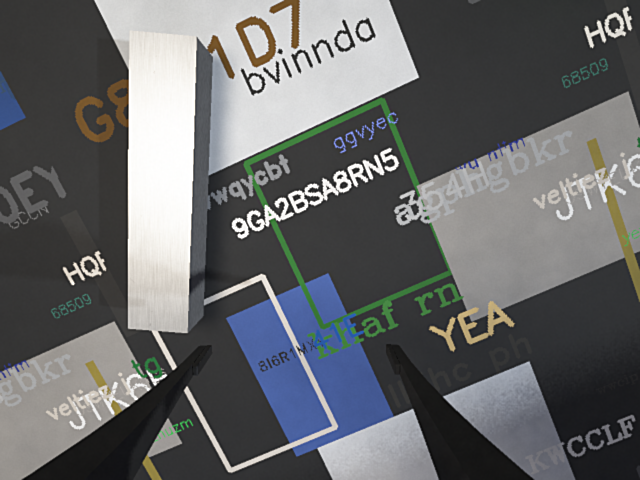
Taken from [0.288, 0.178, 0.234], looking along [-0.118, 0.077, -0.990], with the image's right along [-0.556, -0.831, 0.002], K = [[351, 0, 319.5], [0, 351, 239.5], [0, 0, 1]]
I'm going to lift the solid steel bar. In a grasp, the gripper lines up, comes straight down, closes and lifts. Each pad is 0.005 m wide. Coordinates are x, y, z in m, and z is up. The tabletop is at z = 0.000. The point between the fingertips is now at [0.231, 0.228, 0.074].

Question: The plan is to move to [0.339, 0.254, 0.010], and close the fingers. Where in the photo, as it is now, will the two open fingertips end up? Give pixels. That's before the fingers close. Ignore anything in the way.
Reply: [108, 190] and [240, 189]

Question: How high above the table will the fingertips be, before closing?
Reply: 0.010 m

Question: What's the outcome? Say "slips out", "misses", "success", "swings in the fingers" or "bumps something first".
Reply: success

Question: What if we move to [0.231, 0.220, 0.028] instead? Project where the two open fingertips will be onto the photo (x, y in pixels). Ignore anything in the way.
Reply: [245, 308] and [382, 307]

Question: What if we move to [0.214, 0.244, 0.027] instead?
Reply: [230, 350] and [364, 350]

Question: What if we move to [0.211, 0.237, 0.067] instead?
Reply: [225, 382] and [388, 382]

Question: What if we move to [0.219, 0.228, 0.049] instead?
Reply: [238, 344] and [388, 344]

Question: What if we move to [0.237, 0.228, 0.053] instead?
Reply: [217, 323] and [372, 322]

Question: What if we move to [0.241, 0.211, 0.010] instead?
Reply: [253, 279] and [380, 279]

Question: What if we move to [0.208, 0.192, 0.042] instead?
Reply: [304, 321] and [450, 320]

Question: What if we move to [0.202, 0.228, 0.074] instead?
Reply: [248, 396] and [417, 395]
